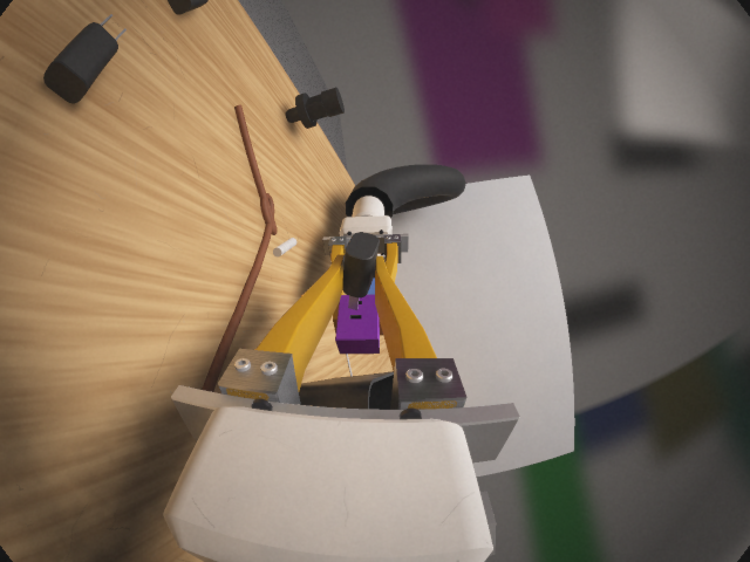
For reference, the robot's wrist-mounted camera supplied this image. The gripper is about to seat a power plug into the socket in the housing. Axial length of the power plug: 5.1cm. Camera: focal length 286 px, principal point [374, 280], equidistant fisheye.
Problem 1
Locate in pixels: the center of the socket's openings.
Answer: [356, 309]
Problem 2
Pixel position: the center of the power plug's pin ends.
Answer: [355, 302]
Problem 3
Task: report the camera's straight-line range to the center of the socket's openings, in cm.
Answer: 20.4 cm
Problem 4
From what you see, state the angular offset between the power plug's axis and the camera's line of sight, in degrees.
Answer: 39.6°
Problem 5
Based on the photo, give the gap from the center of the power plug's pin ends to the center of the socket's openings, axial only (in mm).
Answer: 9 mm
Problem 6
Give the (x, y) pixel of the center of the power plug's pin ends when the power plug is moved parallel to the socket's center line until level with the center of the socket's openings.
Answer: [357, 310]
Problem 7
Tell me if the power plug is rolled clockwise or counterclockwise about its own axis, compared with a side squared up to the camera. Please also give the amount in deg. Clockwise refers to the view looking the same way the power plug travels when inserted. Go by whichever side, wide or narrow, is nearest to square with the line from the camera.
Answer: clockwise, 11.8°
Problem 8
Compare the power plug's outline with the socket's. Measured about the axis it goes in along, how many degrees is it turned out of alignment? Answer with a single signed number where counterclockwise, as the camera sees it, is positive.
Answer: -14.4 degrees
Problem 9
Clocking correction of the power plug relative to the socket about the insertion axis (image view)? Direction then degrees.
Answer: CCW 14.4 deg
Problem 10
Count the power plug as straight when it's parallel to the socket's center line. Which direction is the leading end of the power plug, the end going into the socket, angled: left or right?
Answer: left
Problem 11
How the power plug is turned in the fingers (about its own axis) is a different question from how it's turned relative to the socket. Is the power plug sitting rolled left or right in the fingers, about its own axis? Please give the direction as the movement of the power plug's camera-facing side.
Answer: left
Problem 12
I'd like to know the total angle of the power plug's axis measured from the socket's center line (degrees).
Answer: 10.3°
